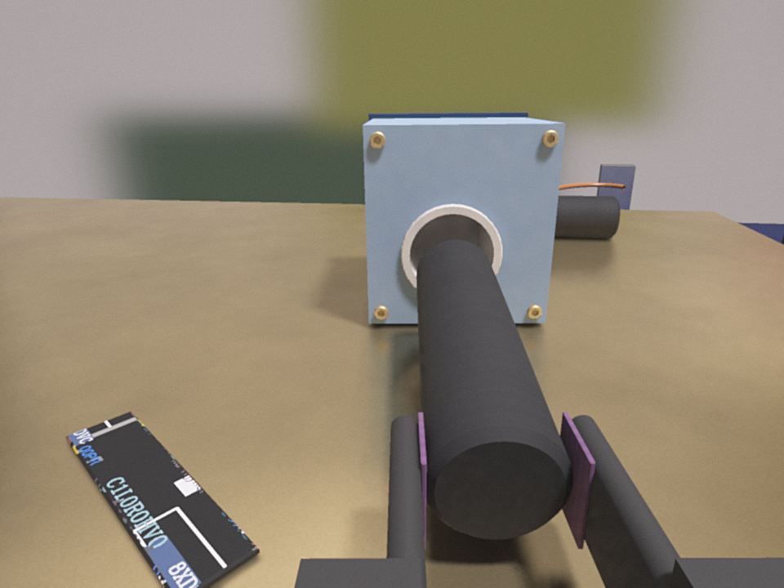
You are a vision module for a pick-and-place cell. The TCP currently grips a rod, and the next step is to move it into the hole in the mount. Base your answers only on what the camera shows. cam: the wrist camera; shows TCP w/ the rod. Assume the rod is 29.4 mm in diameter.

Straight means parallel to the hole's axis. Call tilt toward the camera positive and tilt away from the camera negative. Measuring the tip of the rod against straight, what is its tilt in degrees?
+4°
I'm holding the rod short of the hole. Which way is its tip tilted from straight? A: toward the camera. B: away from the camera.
A
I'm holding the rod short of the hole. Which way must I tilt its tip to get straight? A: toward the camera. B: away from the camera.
B
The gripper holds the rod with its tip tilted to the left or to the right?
The tip is tilted to the right.
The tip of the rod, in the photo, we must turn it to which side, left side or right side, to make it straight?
left
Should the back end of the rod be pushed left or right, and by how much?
Right, 2°
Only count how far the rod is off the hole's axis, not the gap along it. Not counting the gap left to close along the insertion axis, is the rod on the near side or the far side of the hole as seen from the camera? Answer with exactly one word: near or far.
far
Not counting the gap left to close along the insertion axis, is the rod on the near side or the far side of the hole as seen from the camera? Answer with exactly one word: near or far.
far
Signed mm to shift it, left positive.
-1.4 mm
